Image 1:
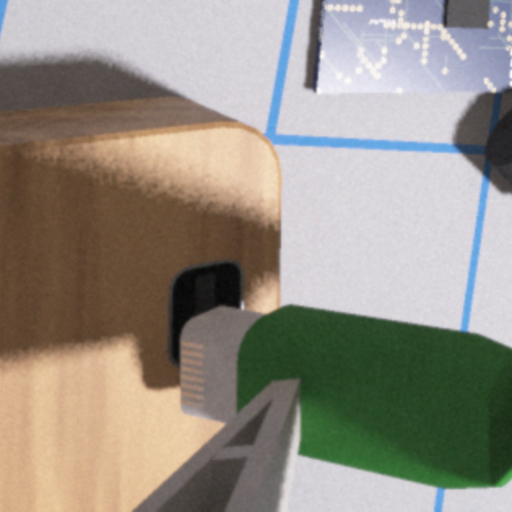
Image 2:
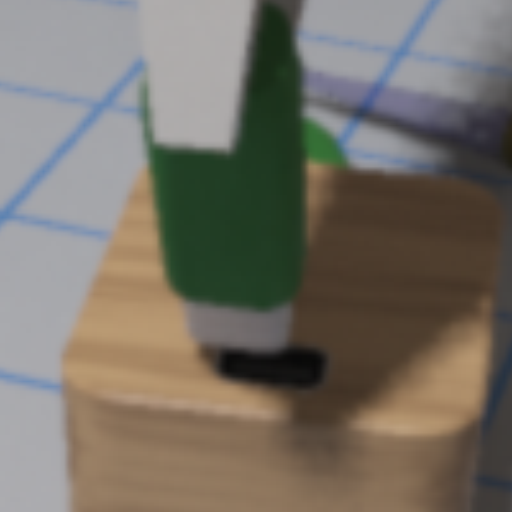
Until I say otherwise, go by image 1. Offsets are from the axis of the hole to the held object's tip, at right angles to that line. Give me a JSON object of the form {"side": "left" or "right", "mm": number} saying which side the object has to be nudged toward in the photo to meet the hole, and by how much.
{"side": "right", "mm": 1.5}
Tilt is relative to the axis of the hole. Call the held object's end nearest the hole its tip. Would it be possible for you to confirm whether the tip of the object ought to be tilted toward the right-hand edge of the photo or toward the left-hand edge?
It ought to be tilted toward the right-hand edge.
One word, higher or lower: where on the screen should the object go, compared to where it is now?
higher
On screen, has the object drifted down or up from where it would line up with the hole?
Down
